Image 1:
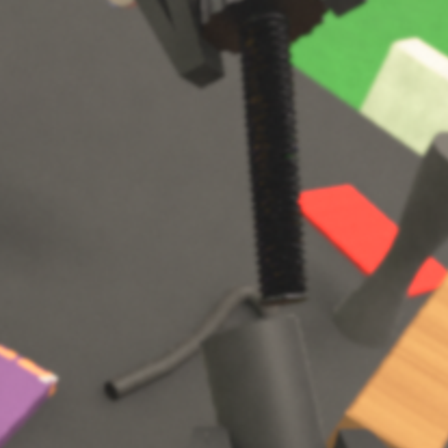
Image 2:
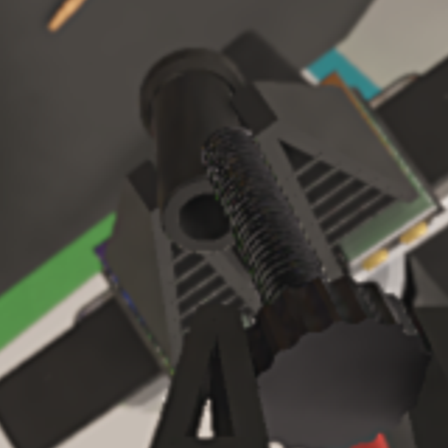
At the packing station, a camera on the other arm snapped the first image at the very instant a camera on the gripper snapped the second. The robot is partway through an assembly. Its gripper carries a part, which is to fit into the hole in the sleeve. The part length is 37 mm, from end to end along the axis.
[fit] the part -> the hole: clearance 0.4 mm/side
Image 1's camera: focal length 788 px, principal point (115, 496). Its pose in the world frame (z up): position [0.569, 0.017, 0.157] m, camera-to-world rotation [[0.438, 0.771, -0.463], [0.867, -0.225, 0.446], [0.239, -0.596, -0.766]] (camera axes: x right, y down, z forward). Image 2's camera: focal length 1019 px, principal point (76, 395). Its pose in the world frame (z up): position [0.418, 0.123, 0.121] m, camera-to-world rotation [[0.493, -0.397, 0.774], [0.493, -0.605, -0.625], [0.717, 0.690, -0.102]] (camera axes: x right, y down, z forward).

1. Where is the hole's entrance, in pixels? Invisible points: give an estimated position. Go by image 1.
(246, 327)

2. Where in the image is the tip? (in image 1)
(283, 302)

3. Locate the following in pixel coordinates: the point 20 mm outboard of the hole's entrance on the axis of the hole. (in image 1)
(204, 143)

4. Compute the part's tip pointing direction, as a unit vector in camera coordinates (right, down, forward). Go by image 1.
[0.09, 0.99, 0.09]

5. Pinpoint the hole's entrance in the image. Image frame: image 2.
(207, 217)

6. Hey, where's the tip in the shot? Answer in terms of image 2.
(228, 150)

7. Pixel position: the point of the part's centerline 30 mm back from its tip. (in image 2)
(314, 336)

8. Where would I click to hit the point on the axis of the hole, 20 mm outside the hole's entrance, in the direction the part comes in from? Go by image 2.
(224, 337)

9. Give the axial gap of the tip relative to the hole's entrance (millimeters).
3 mm

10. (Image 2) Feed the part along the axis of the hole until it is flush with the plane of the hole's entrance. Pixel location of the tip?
(225, 135)

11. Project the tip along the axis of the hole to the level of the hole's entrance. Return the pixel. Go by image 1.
(289, 327)

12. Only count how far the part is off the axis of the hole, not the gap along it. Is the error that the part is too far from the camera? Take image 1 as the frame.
Yes

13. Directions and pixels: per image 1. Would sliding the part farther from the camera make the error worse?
Yes

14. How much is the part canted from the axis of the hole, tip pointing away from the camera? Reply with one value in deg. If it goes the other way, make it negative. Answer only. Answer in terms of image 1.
0.5

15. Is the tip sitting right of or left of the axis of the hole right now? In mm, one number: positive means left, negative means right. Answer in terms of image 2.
-3

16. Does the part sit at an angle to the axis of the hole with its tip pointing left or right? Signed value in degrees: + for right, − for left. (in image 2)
-8.3

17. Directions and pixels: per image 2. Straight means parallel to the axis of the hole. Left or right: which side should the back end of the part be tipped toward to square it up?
Left
